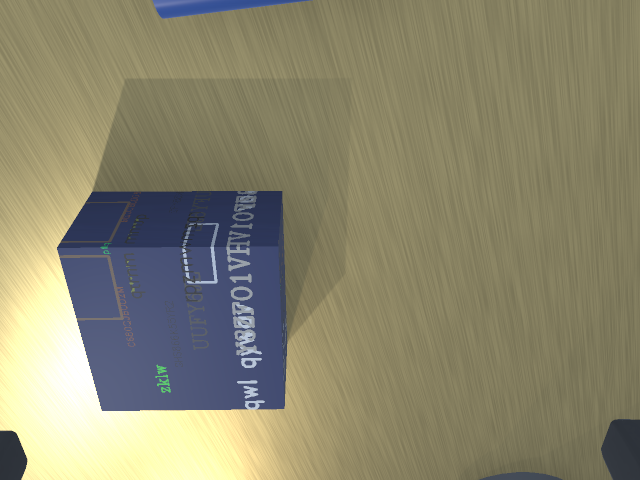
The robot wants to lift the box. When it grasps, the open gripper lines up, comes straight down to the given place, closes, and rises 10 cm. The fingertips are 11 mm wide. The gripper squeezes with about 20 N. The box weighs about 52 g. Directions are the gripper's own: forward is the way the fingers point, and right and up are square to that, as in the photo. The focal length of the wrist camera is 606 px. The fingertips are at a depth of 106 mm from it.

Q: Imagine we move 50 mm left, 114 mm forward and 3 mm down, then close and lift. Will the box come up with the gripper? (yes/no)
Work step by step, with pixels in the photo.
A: Open fingertips: (10, 173) and (316, 169)
Their height above the table: 18 mm
Way in: clear.
Between the pads: nothing. They close 12 mm to the side of it.
Answer: no
